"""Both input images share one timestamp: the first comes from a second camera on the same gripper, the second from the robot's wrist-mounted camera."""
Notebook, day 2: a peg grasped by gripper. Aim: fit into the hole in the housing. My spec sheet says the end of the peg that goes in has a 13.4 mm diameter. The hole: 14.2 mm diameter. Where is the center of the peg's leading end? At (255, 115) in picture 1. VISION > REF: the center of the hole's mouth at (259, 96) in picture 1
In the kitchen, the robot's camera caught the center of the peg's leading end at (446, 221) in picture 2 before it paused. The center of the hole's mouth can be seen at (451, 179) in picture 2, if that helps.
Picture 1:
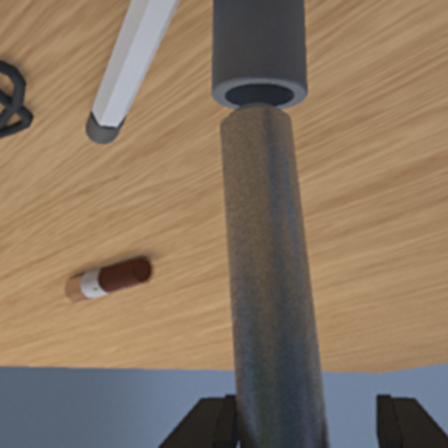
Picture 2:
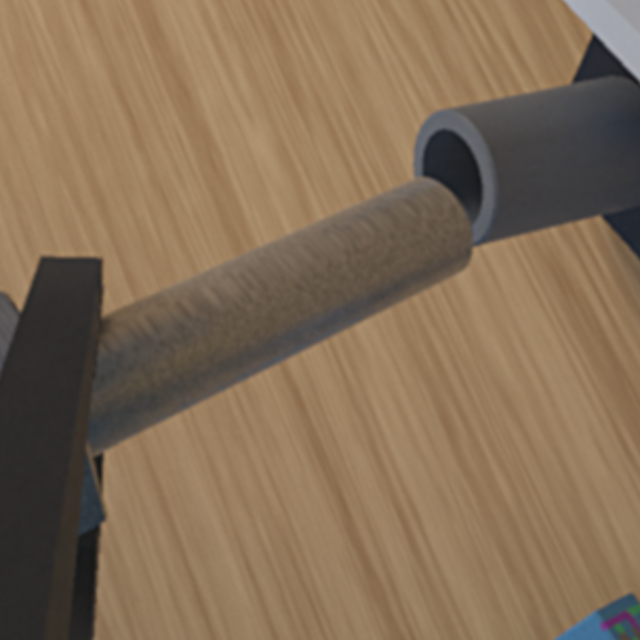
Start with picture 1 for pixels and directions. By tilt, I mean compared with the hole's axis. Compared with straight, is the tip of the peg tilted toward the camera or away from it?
The tip is tilted 10° away from the camera.
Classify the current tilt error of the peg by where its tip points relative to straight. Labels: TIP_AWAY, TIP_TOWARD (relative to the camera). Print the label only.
TIP_AWAY
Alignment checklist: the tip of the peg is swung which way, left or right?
left
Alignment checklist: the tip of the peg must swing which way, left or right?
right
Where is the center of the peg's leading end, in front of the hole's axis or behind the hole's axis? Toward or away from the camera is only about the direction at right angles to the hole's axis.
In front
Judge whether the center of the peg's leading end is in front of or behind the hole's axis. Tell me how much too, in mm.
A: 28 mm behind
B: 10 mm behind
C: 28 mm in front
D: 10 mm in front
D
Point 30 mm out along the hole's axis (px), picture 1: (261, 246)
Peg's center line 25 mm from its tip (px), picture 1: (266, 244)
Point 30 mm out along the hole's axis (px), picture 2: (256, 222)
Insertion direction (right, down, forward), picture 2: [0.92, -0.19, 0.34]
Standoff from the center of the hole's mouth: 8 mm
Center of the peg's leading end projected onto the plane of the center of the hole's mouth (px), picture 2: (495, 209)
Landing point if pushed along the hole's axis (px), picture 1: (254, 77)
